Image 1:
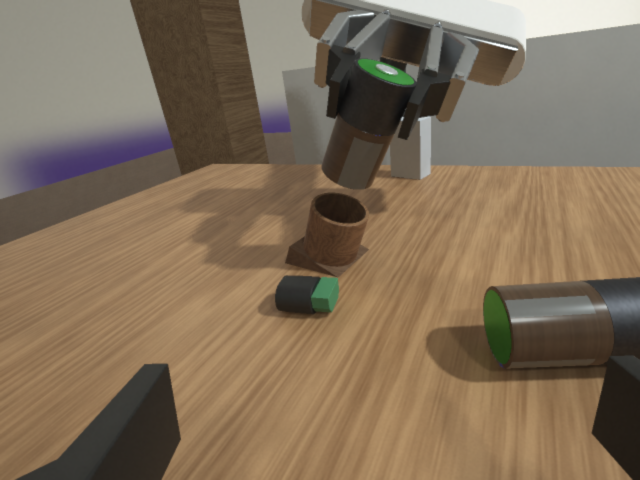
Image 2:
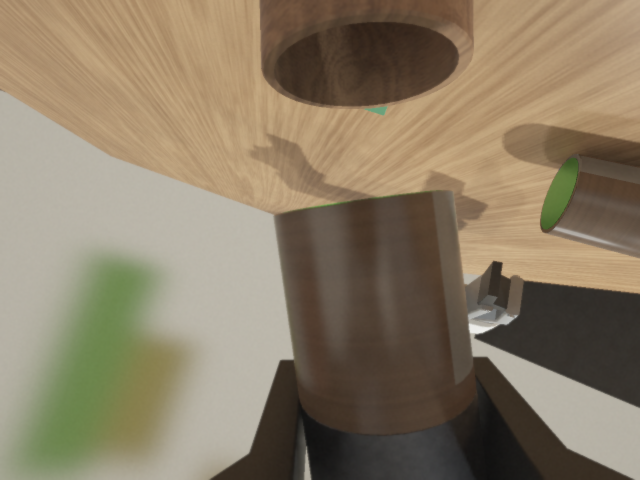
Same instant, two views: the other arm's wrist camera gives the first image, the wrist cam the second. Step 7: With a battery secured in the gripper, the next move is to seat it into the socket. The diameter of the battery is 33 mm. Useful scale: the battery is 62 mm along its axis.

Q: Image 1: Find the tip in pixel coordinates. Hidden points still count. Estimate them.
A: [347, 173]
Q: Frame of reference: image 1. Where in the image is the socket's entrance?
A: [340, 208]
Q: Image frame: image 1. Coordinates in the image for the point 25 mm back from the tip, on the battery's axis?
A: [361, 136]
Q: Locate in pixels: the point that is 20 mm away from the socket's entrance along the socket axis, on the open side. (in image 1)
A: [347, 180]
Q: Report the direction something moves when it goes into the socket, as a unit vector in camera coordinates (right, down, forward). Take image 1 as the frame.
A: [-0.18, 0.78, 0.60]
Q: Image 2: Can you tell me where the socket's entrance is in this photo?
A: [363, 74]
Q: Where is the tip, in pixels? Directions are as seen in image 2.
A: [360, 202]
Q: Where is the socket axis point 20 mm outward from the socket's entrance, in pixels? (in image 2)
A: [365, 180]
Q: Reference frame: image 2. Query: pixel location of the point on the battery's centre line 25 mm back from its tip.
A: [377, 332]
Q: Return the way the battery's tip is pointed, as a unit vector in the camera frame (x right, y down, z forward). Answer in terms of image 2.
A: [-0.14, -0.99, -0.05]
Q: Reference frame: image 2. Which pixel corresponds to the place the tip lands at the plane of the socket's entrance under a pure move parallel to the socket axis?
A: [358, 73]
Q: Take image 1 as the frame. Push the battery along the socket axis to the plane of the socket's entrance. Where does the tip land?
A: [339, 206]
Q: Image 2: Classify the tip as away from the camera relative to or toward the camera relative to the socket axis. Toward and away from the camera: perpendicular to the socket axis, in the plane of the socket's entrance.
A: Toward
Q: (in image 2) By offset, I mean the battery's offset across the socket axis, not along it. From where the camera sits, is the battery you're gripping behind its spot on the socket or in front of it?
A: In front
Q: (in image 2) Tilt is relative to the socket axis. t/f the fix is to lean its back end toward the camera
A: true
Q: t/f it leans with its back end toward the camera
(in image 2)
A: false
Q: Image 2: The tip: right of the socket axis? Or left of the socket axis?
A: Left
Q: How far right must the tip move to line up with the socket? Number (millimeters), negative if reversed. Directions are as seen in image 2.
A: 1.1
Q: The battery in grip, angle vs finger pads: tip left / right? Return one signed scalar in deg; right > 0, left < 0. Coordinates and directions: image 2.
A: -7
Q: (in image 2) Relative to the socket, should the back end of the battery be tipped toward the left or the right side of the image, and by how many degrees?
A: Toward the left side, 6 degrees
